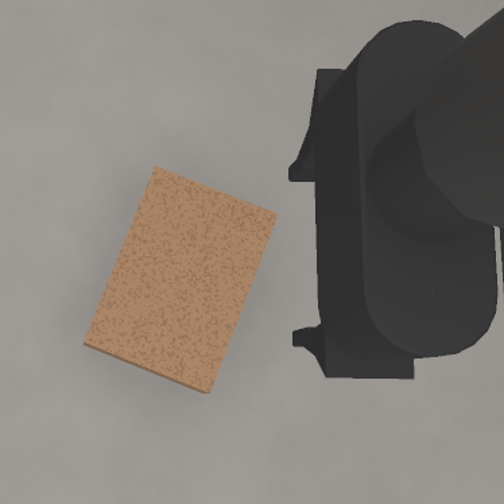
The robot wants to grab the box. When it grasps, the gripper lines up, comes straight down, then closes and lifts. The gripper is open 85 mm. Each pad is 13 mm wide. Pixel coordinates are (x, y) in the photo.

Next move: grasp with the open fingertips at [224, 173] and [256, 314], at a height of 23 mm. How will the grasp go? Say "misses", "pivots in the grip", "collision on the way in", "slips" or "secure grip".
slips
